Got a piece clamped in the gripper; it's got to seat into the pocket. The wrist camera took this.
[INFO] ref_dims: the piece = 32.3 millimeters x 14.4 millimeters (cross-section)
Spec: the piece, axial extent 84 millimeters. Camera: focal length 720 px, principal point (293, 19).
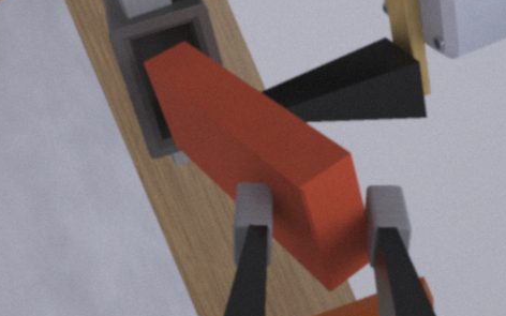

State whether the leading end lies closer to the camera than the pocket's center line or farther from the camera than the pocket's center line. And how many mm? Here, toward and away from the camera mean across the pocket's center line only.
0.4 mm farther

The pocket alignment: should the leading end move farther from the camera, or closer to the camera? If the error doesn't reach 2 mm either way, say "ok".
ok

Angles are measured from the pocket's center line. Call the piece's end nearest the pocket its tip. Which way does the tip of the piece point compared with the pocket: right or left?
Left

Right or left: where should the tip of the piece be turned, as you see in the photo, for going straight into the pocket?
right

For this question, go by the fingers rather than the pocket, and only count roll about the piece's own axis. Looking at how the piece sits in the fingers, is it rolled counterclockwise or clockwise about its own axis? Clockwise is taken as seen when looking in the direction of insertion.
Counterclockwise

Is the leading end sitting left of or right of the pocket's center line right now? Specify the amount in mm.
0.5 mm left

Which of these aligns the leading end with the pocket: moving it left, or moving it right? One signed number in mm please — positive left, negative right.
-0.5

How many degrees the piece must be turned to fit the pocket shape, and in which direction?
3° clockwise

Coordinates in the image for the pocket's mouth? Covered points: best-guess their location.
(178, 84)

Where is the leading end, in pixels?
(179, 93)

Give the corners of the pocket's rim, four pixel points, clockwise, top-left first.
(129, 42), (193, 23), (222, 123), (163, 143)

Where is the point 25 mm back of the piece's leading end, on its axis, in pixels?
(216, 124)

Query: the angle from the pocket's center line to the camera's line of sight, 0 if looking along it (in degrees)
28

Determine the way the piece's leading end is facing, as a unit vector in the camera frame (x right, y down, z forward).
[-0.56, -0.27, 0.78]

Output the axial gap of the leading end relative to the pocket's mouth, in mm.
5.0

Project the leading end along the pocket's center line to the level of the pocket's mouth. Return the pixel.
(177, 86)

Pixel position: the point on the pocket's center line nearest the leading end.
(180, 91)
